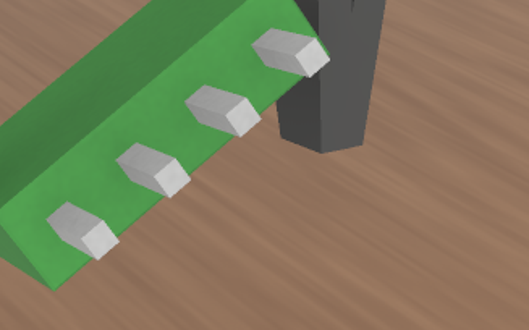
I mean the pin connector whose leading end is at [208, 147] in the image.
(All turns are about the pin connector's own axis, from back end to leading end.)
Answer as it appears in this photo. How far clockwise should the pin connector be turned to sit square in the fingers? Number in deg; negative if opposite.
29.8

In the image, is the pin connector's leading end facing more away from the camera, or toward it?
toward
